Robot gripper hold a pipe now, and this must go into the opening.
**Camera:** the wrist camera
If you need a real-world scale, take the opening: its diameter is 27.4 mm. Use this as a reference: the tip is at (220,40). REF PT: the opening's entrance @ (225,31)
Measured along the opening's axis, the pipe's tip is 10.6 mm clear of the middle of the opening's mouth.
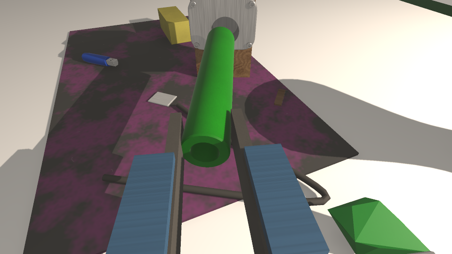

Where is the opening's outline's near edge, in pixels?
(225,16)
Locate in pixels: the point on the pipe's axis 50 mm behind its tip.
(217,66)
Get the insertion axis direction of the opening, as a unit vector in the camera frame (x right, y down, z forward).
[0.00, -0.68, 0.74]
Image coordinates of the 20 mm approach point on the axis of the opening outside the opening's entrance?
(224,39)
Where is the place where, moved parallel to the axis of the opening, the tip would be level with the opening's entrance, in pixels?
(220,36)
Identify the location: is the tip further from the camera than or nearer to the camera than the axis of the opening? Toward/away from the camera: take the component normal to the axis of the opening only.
Further
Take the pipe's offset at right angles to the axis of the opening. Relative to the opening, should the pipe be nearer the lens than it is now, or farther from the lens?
Nearer
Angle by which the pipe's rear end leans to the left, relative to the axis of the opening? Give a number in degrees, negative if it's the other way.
2
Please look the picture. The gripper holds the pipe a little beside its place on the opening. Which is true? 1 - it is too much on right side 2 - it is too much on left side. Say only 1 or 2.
2
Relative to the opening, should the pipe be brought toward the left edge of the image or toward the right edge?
It should be brought toward the right edge.
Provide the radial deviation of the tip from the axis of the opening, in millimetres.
6.3 mm
